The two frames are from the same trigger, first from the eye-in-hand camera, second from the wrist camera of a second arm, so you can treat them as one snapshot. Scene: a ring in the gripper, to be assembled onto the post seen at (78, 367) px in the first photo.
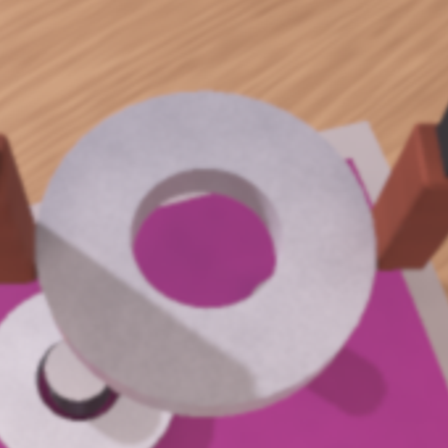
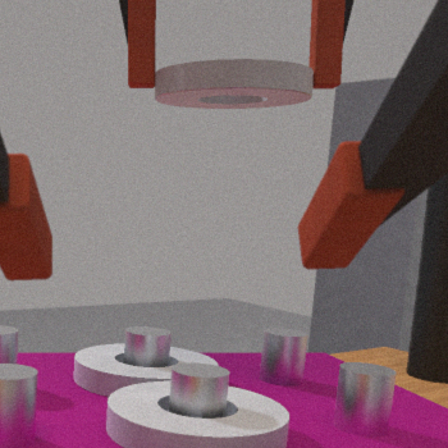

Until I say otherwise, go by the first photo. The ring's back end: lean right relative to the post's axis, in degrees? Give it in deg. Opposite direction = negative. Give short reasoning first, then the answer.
Leading end at x=204, y=256
10 mm back along its center line: x=208, y=226
If it were straight, that would be at x=212, y=226
The difference has a component of 4.7 px left
At about 8.07 px/mm, that's 4.7 / 8.07 = 0.6 mm
Its back end leans asin(0.6 / 10) = 3° that way, so its leading end points right
Answer: -3

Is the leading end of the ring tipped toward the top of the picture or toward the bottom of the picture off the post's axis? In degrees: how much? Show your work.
Leading end at x=204, y=256
10 mm back along its center line: x=208, y=226
If it were straight, that would be at x=212, y=226
The difference has a component of 0.5 px toward the bottom of the picture
At about 7.38 px/mm, that's 0.5 / 7.38 = 0.1 mm
Its back end leans asin(0.1 / 10) = 1° that way, so its leading end points toward the top of the picture
Answer: up, 1°

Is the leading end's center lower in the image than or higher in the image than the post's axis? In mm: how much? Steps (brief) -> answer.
Leading end at x=204, y=256, post at x=78, y=367
Gap along the axis ≈ 68.4 mm
Pushed straight on, it lands at x=170, y=381
Its miss has a component of 12.2 px toward the bottom of the picture
Scale that way ≈ 4.61 px/mm
Offset = 12.2 / 4.61 = 2.6 mm
Answer: lower, 2.6 mm

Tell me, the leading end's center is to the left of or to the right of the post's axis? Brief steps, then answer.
Leading end at x=204, y=256, post at x=78, y=367
Gap along the axis ≈ 68.4 mm
Pushed straight on, it lands at x=170, y=381
Its miss has a component of 92.4 px right
Scale that way ≈ 4.77 px/mm
Offset = 92.4 / 4.77 = 19.4 mm
Answer: right
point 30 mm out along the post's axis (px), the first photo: x=72, y=323
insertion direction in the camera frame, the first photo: [-0.06, 0.31, 0.95]
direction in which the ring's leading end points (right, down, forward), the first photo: [0.00, 0.31, 0.95]
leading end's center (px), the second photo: x=232, y=99
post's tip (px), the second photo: x=148, y=331
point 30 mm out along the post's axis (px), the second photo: x=154, y=231
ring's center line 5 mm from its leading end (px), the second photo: x=232, y=81
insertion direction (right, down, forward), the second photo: [-0.06, 0.98, 0.17]
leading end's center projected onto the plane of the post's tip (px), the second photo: x=212, y=337

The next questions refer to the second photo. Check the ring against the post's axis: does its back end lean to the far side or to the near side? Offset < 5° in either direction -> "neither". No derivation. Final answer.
neither
